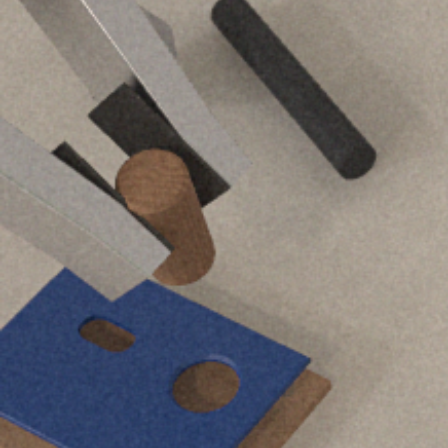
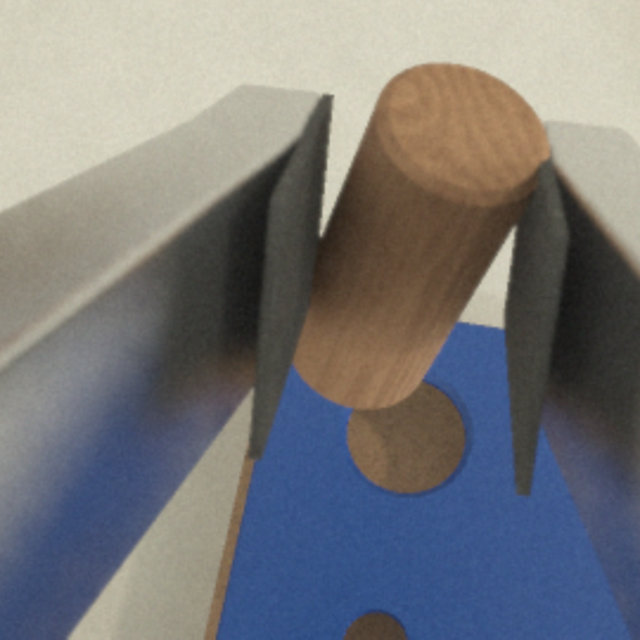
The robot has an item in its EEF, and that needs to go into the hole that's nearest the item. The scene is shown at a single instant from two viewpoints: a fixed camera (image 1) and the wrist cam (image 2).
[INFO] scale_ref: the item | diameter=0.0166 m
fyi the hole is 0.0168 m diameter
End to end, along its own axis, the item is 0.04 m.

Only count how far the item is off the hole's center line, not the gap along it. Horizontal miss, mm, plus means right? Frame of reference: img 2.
-7 mm
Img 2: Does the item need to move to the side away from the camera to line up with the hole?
Yes
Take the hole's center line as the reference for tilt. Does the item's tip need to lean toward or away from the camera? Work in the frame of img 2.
It needs to lean away from the camera.
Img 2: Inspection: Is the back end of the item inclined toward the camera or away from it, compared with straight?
The back end is inclined 7° away from the camera.
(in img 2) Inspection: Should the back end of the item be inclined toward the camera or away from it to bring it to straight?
The back end should be inclined 7° toward the camera.
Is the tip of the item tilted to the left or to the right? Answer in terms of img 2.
The tip is tilted to the left.
